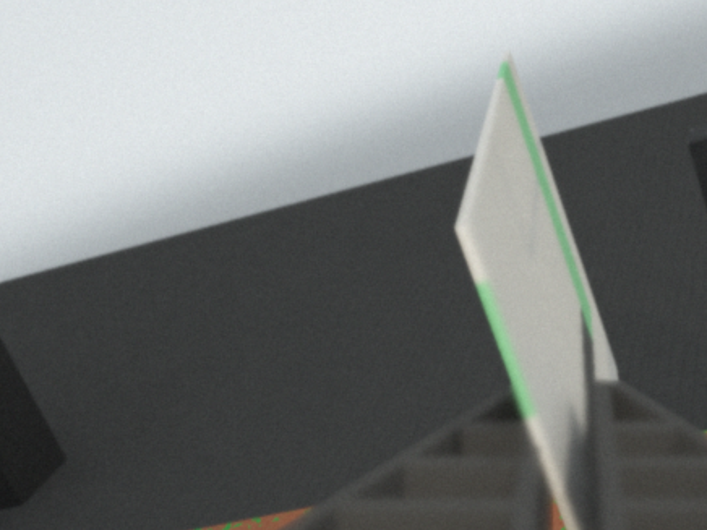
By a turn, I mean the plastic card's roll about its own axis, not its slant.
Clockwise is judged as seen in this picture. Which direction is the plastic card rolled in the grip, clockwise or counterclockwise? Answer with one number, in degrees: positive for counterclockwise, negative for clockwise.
17.7

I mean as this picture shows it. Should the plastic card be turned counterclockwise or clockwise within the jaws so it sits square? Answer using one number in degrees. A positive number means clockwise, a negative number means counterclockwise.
17.7

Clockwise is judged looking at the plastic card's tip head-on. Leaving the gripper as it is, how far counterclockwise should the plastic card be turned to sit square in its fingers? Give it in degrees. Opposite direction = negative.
17.7
